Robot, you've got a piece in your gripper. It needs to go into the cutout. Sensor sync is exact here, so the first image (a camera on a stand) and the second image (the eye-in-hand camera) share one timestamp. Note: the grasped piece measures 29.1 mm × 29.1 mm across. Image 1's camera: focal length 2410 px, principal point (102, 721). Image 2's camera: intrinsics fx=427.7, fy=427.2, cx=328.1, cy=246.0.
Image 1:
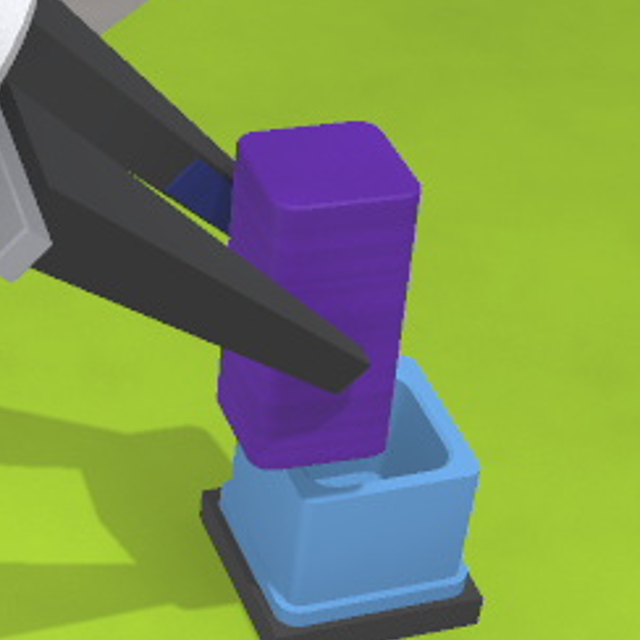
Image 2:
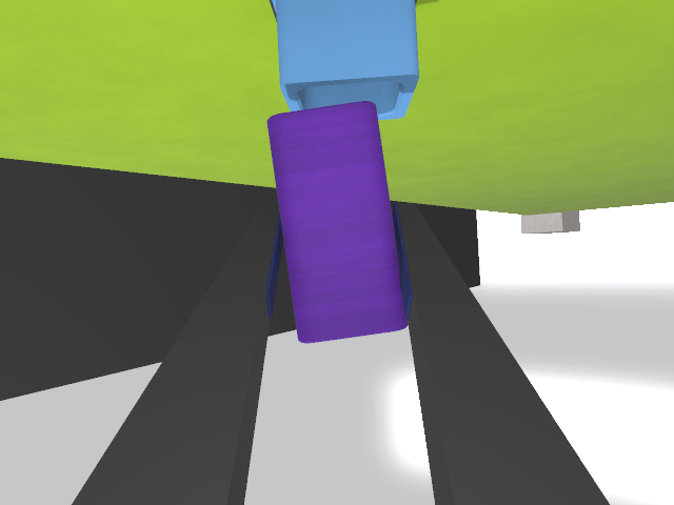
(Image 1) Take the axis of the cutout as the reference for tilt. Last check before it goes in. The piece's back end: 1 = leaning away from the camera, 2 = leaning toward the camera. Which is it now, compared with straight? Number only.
1
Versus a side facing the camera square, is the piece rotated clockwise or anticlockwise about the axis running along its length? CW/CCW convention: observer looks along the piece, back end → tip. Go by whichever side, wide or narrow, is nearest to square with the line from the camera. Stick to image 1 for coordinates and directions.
anticlockwise
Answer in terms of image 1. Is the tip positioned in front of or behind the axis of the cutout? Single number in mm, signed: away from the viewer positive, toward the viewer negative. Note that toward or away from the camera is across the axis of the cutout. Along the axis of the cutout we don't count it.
-16
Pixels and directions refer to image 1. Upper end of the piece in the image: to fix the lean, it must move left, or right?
right
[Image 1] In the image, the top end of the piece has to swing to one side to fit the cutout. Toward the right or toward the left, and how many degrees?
Toward the right, 2°
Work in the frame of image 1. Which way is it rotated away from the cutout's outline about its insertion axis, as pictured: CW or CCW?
CW
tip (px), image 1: (300, 423)
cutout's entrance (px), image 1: (359, 427)
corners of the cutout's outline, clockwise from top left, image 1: (263, 391), (400, 369), (458, 463), (317, 488)
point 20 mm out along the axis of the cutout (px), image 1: (372, 351)
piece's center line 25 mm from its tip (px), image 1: (311, 318)
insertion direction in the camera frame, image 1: [-0.05, 0.68, 0.73]
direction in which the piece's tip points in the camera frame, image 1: [-0.03, 0.74, 0.67]
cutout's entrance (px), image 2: (349, 103)
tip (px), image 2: (322, 123)
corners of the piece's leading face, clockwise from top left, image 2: (266, 115), (375, 99), (366, 130), (280, 142)
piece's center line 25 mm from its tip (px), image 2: (334, 209)
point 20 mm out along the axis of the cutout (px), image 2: (352, 164)
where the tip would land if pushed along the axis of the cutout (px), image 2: (320, 84)
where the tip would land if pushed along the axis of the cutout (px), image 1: (294, 466)
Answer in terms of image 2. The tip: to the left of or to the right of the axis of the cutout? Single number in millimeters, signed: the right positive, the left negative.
-9
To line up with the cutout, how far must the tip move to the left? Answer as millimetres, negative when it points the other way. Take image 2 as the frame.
-9
